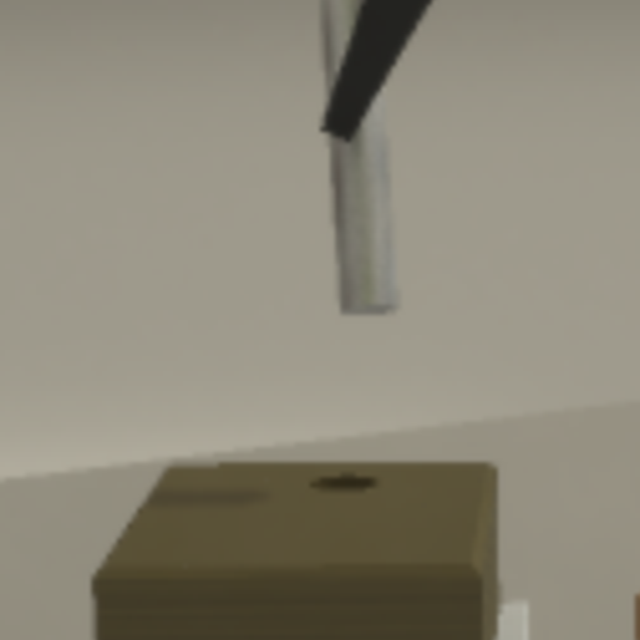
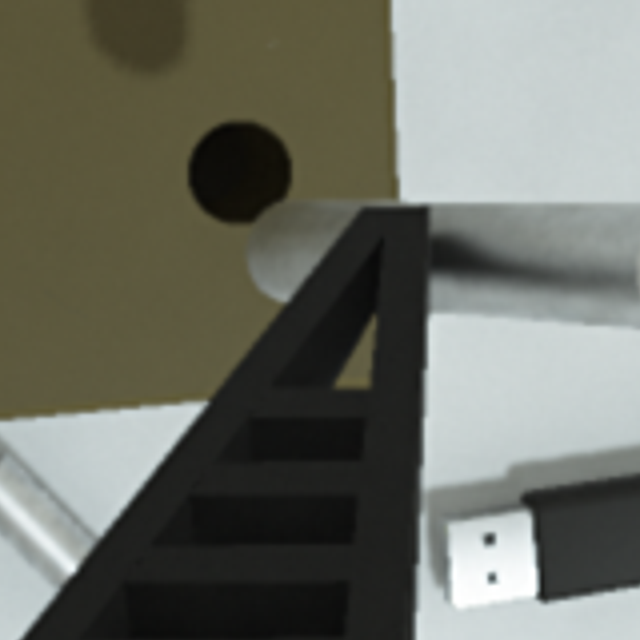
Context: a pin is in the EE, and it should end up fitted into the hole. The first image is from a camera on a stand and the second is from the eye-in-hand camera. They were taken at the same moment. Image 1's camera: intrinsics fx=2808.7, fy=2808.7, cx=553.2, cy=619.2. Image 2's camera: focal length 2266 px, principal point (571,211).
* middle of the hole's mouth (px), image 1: (344,483)
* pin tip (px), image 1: (369,310)
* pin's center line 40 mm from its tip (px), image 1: (349,4)
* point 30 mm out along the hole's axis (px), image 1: (336,255)
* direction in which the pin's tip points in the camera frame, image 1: [0.07, 1.00, -0.05]
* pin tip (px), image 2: (291,251)
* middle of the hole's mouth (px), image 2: (240,172)
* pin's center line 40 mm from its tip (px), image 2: (626,265)
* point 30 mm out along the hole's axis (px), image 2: (319,206)
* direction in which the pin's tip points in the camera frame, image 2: [-0.61, -0.01, 0.79]
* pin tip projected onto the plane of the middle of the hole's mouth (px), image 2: (234,220)
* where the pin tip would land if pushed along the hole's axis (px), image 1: (374,484)
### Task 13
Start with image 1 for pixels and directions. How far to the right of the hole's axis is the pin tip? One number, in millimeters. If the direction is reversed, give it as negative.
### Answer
3.9
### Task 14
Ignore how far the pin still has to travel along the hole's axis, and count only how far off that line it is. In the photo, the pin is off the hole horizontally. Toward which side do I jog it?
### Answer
The left side
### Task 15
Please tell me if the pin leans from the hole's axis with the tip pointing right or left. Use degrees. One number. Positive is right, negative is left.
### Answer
2
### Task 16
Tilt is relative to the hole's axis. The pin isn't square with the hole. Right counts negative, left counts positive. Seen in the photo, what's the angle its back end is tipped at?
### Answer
2°
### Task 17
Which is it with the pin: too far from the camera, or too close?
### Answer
Too close to the camera, 1.1 mm.
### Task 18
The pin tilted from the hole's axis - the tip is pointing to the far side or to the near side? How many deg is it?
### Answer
near side, 19°
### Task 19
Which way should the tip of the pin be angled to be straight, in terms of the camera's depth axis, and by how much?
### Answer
Away from the camera, 19°
